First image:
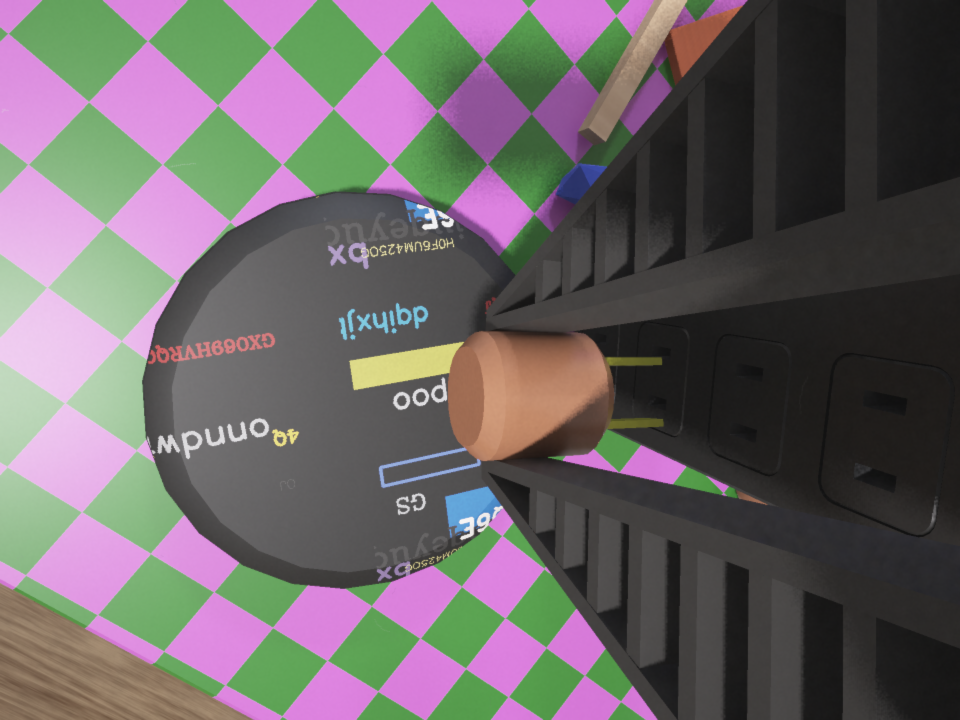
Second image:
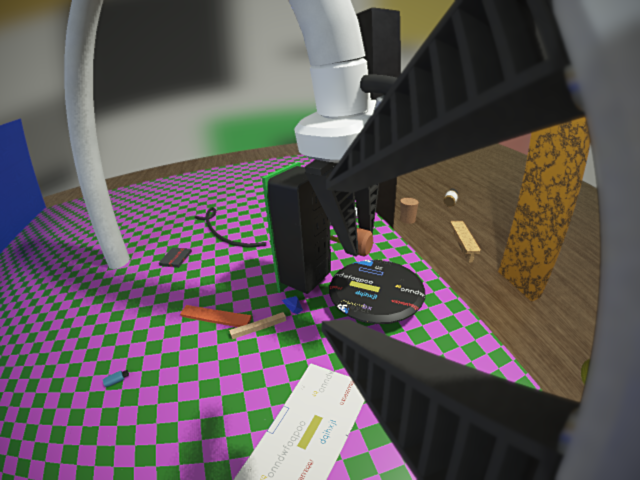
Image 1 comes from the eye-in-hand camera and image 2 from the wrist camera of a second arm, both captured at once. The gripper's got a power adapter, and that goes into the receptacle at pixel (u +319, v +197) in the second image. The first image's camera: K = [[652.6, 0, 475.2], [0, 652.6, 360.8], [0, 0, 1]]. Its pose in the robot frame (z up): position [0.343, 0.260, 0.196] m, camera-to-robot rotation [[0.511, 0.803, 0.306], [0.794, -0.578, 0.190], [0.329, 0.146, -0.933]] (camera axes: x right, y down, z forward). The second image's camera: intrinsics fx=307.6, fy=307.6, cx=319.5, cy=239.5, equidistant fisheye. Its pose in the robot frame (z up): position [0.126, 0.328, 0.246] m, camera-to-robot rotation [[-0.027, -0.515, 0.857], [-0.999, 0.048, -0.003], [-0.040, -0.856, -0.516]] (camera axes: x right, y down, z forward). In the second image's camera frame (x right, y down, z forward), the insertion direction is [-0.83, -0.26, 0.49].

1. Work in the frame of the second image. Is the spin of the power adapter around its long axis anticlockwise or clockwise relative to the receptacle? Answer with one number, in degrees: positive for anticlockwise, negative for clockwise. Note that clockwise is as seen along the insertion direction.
10

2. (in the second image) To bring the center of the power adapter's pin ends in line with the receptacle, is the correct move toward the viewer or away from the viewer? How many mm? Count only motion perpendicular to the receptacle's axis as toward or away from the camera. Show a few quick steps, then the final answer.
The second image: tip at (333, 234), receptacle at (319, 197)
The first image: tip at (655, 391), receptacle at (879, 440)
Let g be the gap along the axis, d the offset away from the second image's camera, and s the offset downward in the second image
s ≈ 33.5 mm
In the second image it looks 23.3 mm out along the axis: 0.85 g + 0.52 d - 0.03 s = 23.3
In the first image it looks -13.0 mm across the axis (down is positive): 0.65 d - 0.76 s = -13.0
Solving: g = 16.9 mm, d = 19.2 mm
Answer: Toward, 19.2 mm

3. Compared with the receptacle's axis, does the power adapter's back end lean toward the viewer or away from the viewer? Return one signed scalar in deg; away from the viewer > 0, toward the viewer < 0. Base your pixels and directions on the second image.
0

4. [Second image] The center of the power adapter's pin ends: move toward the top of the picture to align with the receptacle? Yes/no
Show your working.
Tip at (333, 234), receptacle at (319, 197)
Gap along the axis ≈ 17.0 mm
Pushed straight in, it lands at (320, 230)
Its miss has a component of 31.5 px toward the bottom of the picture
Scale that way ≈ 0.94 px/mm
Offset = 31.5 / 0.94 = 33.5 mm
Answer: Yes

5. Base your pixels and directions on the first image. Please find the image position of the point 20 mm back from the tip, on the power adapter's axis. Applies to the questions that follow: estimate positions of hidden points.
(570, 393)

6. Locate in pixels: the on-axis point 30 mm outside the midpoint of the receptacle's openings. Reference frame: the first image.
(730, 449)

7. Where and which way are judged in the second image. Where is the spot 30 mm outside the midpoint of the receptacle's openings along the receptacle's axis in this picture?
(344, 203)

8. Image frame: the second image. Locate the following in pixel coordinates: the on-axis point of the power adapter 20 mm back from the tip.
(350, 239)

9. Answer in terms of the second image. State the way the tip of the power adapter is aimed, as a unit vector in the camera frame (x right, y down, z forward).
[-0.83, -0.26, 0.50]

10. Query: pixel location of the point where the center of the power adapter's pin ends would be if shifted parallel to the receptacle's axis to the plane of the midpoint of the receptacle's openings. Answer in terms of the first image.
(720, 390)
